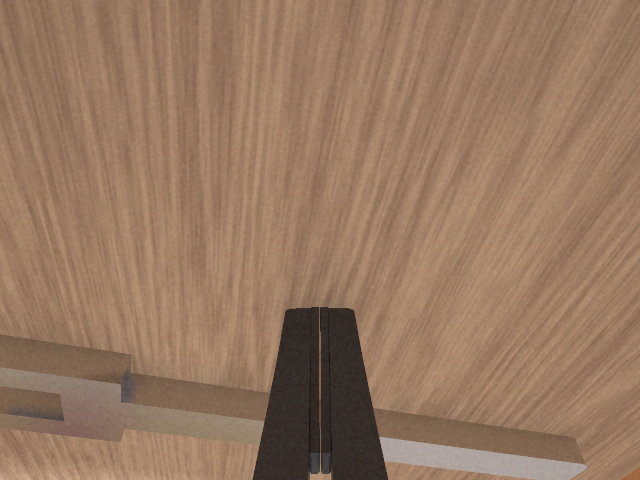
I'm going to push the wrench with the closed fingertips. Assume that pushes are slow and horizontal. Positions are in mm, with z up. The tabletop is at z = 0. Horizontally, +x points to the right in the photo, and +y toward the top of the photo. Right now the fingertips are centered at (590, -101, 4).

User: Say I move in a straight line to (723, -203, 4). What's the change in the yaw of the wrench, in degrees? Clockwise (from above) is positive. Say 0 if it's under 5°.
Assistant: 0

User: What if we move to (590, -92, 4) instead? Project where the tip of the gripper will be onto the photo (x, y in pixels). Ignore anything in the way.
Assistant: (319, 297)

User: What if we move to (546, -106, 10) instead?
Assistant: (157, 343)

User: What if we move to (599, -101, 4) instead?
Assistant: (352, 317)

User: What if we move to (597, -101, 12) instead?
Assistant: (345, 339)

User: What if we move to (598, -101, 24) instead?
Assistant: (349, 382)
